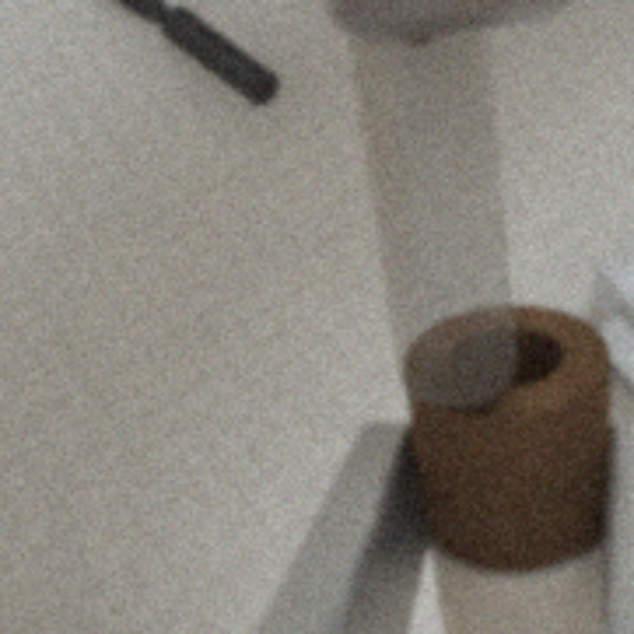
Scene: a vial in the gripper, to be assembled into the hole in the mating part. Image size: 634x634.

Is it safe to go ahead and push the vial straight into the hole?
Not yet. Move the vial 4.5 mm right and 5.4 mm to the far side. Then guide it straight in.
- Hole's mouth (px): (506, 356)
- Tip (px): (458, 377)
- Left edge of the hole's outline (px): (448, 362)
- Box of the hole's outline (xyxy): [448, 326, 564, 389]
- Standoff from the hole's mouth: 1.8 mm
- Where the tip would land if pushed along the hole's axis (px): (460, 394)
